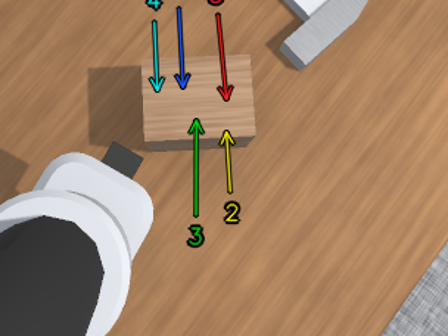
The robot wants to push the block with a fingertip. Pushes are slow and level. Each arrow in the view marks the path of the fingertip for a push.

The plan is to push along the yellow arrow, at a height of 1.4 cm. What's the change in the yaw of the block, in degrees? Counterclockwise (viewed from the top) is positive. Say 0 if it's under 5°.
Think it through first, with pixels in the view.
The push goes from (230, 191) to (226, 132).
In the view, it goes mostly up.
The center of mass is at (196, 106).
The push's line passes right of the center of mass.
Pushing up, right of the center of mass, turns it counterclockwise.
Answer: 38
